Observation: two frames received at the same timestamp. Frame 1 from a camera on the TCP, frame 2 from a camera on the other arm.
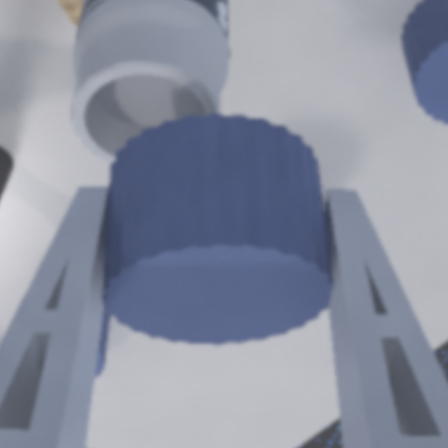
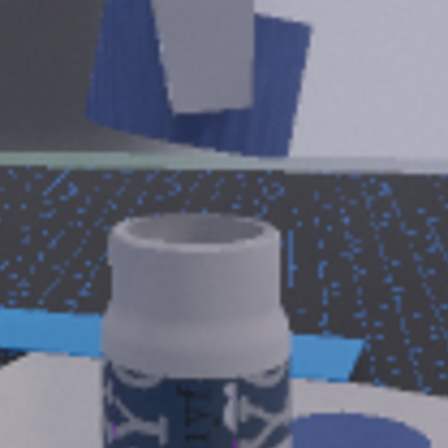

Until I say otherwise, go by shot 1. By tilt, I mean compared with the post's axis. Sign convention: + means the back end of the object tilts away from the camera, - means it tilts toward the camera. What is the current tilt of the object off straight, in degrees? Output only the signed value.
+11.0

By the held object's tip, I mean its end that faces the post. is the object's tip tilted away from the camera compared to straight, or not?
no

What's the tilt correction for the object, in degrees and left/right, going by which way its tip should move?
2.6° right

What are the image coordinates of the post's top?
(145, 121)

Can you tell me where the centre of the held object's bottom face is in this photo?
(214, 175)

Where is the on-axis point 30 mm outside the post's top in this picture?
(131, 268)

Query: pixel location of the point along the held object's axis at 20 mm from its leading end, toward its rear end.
(218, 296)

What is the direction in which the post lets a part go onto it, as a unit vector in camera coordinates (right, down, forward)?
[0.01, -0.64, 0.77]

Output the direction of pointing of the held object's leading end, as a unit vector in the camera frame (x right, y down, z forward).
[-0.03, -0.77, 0.63]

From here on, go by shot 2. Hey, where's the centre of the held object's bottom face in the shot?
(185, 136)

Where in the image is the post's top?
(194, 229)

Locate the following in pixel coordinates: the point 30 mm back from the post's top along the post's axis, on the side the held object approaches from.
(193, 25)

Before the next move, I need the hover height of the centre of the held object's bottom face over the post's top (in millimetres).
12.1 mm

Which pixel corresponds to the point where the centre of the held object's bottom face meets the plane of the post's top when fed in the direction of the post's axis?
(185, 213)

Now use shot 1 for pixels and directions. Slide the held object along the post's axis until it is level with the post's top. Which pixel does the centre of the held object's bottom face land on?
(214, 121)
